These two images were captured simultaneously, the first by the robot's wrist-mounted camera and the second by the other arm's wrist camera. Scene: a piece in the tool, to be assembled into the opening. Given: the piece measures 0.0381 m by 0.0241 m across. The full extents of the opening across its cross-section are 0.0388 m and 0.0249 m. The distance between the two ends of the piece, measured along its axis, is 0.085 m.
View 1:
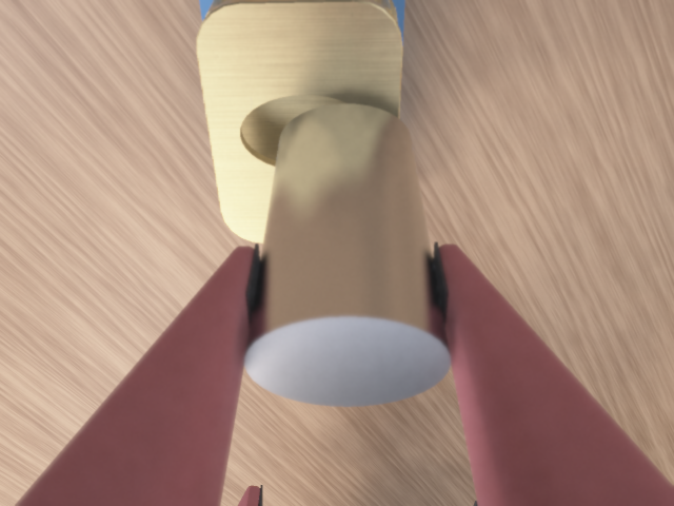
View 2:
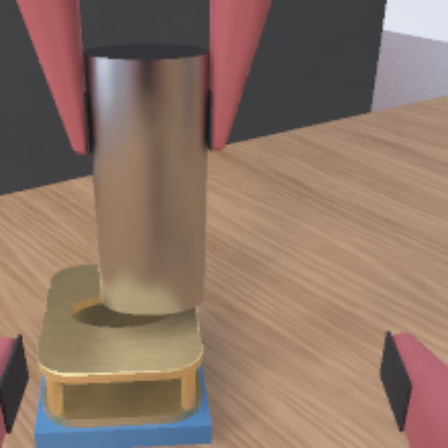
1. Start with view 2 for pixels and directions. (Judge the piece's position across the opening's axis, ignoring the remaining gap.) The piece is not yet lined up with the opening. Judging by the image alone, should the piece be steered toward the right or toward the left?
Toward the left
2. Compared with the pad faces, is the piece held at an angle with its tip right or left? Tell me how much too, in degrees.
0°
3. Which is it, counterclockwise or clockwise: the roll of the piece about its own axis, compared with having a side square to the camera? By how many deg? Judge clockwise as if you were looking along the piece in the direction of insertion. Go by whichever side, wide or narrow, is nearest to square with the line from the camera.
Counterclockwise, 1°
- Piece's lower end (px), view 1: (345, 142)
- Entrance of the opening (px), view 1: (305, 134)
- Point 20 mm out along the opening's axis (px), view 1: (302, 169)
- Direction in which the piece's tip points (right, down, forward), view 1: [0.01, -0.61, 0.79]
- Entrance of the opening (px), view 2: (122, 309)
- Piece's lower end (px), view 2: (153, 298)
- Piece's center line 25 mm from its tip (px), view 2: (151, 235)
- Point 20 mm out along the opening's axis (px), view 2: (119, 261)
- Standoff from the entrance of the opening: 4.7 mm
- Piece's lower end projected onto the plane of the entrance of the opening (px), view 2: (153, 309)
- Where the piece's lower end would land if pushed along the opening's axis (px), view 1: (345, 135)
